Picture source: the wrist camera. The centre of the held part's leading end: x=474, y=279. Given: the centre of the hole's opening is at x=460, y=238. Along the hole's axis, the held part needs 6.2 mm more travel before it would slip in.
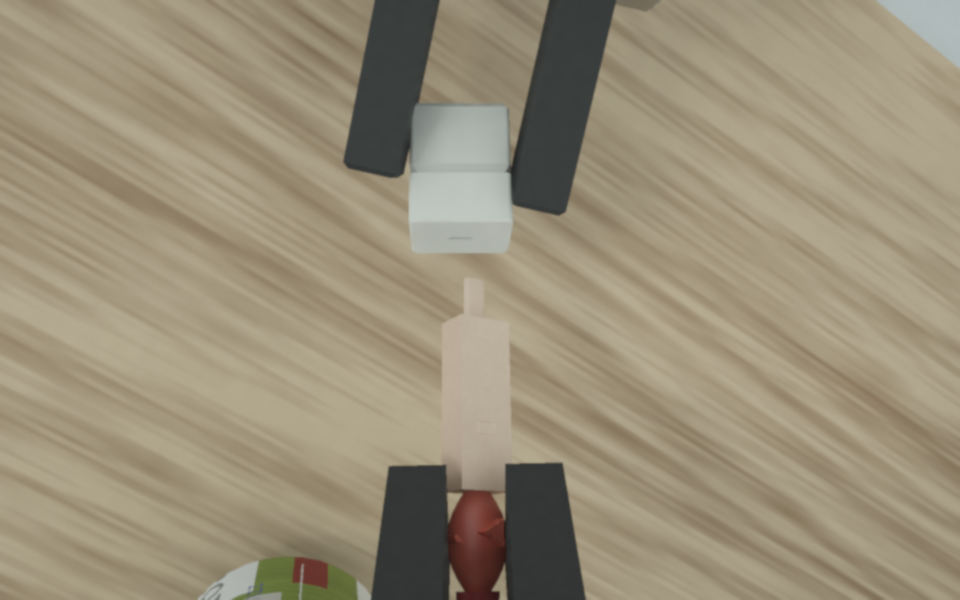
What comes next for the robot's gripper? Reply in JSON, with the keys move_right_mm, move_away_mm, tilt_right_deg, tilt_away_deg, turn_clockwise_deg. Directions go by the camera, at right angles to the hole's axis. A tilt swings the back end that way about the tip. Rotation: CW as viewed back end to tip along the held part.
{"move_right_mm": -2.4, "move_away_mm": -4.1, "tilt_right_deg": 0, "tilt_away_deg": -1, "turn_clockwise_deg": -30}
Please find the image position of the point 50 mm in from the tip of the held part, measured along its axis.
x=477, y=578
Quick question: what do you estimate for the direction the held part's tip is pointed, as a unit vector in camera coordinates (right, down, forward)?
[-0.01, -0.95, 0.32]
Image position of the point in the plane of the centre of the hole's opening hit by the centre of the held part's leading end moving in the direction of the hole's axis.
x=474, y=247
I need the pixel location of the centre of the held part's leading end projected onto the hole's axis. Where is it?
x=461, y=271
